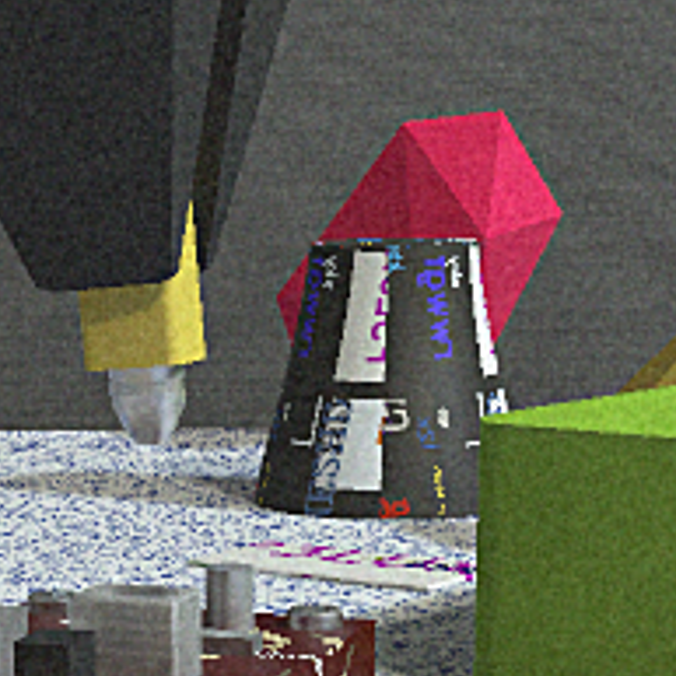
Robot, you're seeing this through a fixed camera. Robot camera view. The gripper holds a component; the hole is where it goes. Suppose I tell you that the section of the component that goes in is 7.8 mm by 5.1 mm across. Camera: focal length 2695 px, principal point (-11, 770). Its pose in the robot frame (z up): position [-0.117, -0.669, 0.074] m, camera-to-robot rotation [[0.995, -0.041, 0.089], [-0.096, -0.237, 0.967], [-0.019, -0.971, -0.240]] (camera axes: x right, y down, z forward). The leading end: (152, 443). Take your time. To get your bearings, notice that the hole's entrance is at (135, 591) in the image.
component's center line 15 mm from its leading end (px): (138, 295)
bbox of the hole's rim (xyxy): [92, 585, 178, 597]
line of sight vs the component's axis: 84.7°
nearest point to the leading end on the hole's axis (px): (134, 452)
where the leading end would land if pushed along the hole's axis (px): (153, 579)
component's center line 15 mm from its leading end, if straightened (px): (152, 294)
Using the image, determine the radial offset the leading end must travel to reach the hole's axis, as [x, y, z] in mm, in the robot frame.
[-2.9, -6.8, 0.0]
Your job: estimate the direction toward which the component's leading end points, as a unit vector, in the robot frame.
[0.08, -0.04, -1.00]
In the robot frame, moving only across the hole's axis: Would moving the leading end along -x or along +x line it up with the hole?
-x
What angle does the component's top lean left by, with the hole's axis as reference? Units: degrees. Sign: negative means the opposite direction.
5.1
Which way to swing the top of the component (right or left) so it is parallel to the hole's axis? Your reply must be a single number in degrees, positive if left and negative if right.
-5.1
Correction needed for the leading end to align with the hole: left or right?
left
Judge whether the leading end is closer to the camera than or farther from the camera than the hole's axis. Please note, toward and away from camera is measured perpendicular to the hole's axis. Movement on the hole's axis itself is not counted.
farther
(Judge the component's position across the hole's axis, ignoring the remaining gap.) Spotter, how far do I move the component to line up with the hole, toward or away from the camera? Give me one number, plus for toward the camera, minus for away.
+7.2 mm
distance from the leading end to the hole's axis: 7.4 mm
